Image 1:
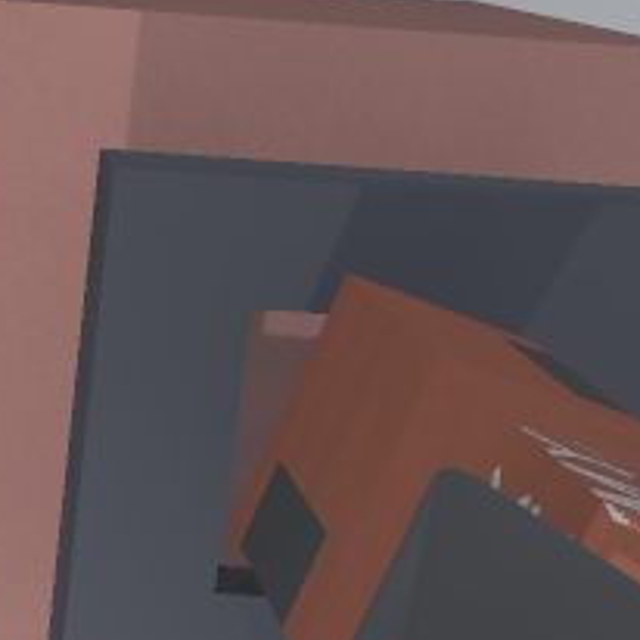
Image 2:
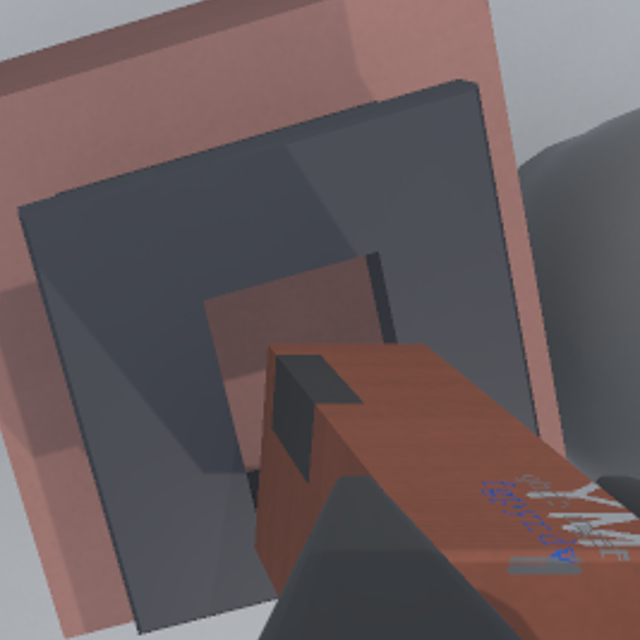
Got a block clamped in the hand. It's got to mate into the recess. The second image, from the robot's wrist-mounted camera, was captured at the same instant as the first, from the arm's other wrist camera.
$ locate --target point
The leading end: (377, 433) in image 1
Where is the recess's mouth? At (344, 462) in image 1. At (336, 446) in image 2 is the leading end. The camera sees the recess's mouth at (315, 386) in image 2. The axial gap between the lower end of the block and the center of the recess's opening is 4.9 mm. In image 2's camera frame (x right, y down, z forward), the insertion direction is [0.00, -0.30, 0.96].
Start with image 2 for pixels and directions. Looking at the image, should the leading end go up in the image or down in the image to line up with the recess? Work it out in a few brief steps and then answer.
Leading end at (336, 446), recess at (315, 386)
Gap along the axis ≈ 4.9 mm
Pushed straight in, it lands at (321, 426)
Its miss has a component of 40.4 px down in the image
Scale that way ≈ 11.18 px/mm
Offset = 40.4 / 11.18 = 3.6 mm
Answer: up
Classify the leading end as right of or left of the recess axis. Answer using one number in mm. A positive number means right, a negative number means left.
+0.8
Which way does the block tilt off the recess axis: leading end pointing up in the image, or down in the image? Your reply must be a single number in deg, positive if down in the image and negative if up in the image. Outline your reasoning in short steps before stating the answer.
Leading end at (336, 446)
10 mm back along its center line: (371, 492)
If it were straight, that would be at (370, 492)
The difference has a component of 0.1 px up in the image
At about 12.52 px/mm, that's 0.1 / 12.52 = 0.0 mm
Its rear end leans asin(0.0 / 10) = 0° that way
Answer: 0
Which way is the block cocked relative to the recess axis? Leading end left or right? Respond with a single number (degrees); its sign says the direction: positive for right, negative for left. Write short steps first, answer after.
Leading end at (336, 446)
10 mm back along its center line: (371, 492)
If it were straight, that would be at (370, 492)
The difference has a component of 0.5 px right
At about 13.41 px/mm, that's 0.5 / 13.41 = 0.0 mm
Its rear end leans asin(0.0 / 10) = 0° that way
Answer: 0
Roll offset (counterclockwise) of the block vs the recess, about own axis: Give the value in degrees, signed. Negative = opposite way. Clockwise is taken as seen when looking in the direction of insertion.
-16
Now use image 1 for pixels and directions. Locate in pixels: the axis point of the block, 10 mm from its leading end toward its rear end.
(423, 488)
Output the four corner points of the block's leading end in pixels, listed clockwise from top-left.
(349, 280), (519, 344), (403, 577), (239, 519)
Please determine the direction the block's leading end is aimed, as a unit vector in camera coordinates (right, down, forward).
[0.00, -0.29, 0.96]
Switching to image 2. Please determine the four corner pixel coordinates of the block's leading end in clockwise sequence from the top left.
(272, 348), (416, 348), (396, 539), (259, 539)
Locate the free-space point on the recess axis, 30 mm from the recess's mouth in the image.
(431, 529)
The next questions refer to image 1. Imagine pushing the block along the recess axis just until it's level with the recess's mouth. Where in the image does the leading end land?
(356, 409)
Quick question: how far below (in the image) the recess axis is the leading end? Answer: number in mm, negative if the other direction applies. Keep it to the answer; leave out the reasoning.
-3.7
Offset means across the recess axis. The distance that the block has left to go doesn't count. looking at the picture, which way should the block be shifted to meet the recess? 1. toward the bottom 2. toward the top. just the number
1
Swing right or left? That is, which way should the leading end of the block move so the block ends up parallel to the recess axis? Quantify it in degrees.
0°
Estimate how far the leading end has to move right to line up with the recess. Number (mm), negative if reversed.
-0.5
